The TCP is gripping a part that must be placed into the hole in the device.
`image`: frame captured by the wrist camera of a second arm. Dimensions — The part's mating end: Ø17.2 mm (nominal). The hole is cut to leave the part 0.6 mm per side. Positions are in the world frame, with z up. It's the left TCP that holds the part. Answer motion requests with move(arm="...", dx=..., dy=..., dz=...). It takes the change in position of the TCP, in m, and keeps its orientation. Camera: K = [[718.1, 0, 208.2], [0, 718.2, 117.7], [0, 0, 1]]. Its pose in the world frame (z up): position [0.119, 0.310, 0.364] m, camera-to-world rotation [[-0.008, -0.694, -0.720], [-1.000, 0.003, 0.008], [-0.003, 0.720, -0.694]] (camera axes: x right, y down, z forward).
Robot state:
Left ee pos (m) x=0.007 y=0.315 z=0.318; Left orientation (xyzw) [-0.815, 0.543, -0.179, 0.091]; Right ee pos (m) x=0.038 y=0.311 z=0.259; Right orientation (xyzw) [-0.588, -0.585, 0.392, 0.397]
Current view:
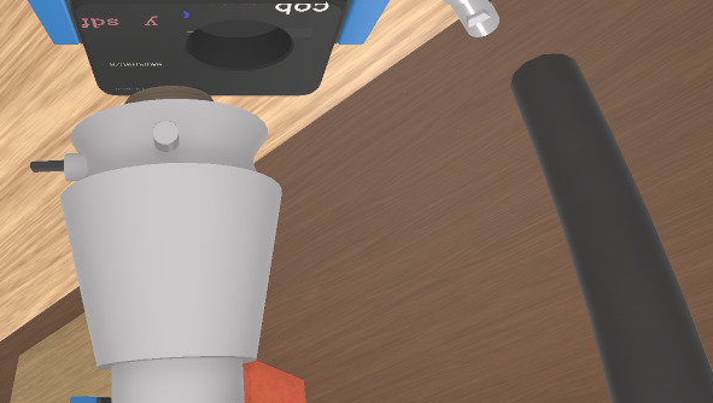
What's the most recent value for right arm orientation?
[-0.588, -0.585, 0.392, 0.397]
